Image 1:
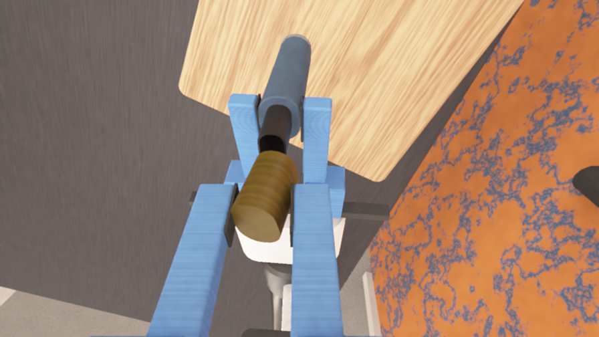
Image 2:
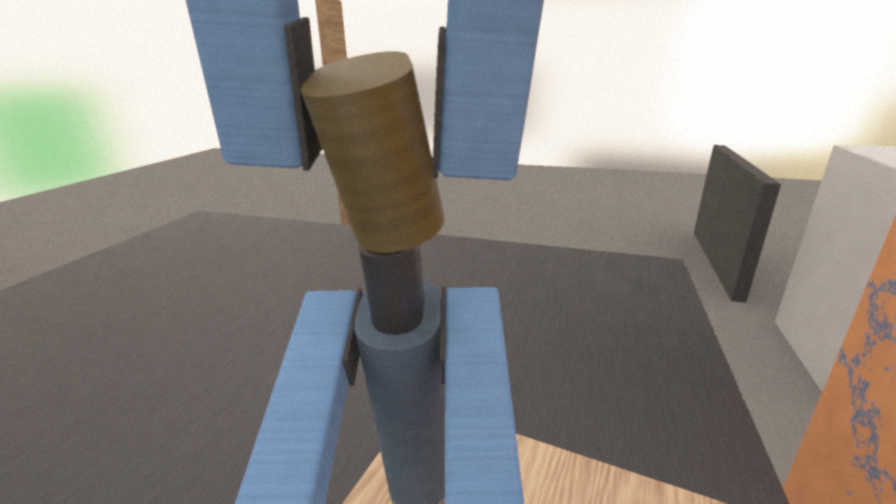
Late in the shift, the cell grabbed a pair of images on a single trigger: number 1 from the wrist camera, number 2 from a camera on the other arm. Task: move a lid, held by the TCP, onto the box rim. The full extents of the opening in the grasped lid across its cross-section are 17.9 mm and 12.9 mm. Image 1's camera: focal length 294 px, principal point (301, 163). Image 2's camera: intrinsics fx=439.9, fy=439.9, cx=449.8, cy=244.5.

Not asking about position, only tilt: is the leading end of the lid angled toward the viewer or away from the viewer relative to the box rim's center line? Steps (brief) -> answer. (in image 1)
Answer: Leading end at (277, 170)
20 mm back along its center line: (261, 210)
If it were straight, that would be at (269, 210)
The difference has a component of 2.2 px away from the viewer
At about 1.73 px/mm, that's 2.2 / 1.73 = 1.3 mm
Its back end leans asin(1.3 / 20) = 4° that way, so its leading end points toward the viewer
Answer: Toward

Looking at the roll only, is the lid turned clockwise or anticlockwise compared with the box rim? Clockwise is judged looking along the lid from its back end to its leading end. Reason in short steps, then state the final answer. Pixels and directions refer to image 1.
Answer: Across its leading end, its midline runs from (259, 169) to (297, 171)
Matched to the box rim, that would run from (258, 167) to (297, 173)
So it's rolled about 10° anticlockwise
Answer: Anticlockwise

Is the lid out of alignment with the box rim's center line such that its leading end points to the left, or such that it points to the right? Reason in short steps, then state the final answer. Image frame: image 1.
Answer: Leading end at (277, 170)
20 mm back along its center line: (261, 210)
If it were straight, that would be at (269, 210)
The difference has a component of 7.4 px to the left
At about 2.84 px/mm, that's 7.4 / 2.84 = 2.6 mm
Its back end leans asin(2.6 / 20) = 7° that way, so its leading end points to the right
Answer: Right

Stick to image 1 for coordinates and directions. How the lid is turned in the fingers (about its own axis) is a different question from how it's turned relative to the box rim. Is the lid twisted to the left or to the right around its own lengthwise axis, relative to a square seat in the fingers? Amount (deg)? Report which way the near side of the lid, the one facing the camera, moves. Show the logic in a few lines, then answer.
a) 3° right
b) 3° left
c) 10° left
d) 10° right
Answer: Across its leading end, its midline runs from (259, 169) to (297, 171)
Square in the fingers, that would run from (258, 167) to (297, 173)
So it's rolled about 10° to the left
Answer: c

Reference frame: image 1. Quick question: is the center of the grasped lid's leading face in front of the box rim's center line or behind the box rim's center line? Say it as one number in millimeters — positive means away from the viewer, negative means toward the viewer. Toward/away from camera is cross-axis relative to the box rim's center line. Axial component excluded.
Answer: 4.4

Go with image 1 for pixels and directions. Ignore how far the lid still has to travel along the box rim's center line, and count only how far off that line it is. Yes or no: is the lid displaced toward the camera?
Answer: No

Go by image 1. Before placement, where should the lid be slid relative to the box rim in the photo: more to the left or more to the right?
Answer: It should be slid more to the left.
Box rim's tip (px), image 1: (272, 149)
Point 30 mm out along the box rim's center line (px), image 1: (257, 206)
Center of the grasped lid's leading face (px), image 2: (398, 218)
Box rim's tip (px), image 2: (389, 233)
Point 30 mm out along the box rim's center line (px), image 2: (370, 81)
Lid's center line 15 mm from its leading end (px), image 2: (377, 142)
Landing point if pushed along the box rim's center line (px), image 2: (402, 248)
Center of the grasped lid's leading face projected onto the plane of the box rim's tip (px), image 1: (280, 159)

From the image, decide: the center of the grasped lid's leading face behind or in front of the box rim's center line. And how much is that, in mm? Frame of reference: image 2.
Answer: 5.7 mm in front

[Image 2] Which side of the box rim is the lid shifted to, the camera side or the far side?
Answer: The camera side, 5.7 mm.
